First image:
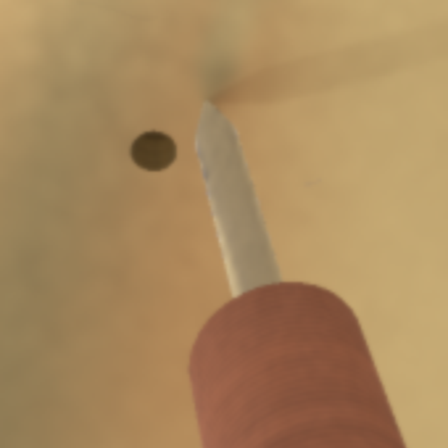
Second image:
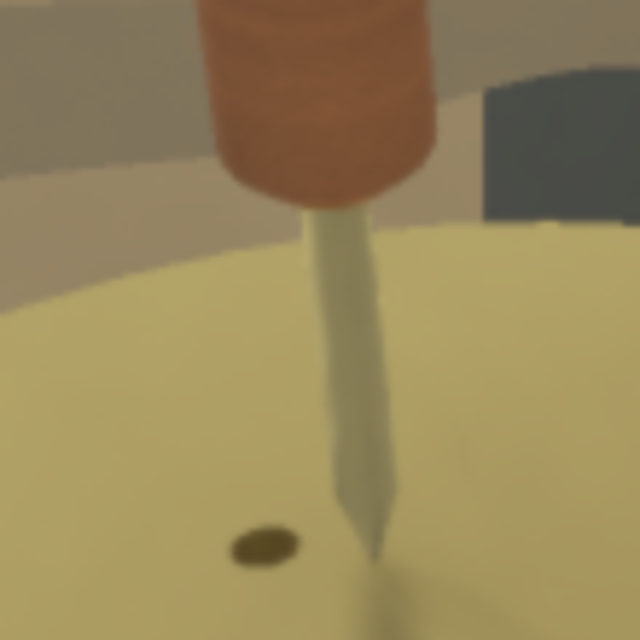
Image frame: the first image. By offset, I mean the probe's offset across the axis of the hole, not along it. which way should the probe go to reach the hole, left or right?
left
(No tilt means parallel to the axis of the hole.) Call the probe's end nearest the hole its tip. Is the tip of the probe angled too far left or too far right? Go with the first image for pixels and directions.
Too far left
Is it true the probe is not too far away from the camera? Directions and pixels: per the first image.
Yes
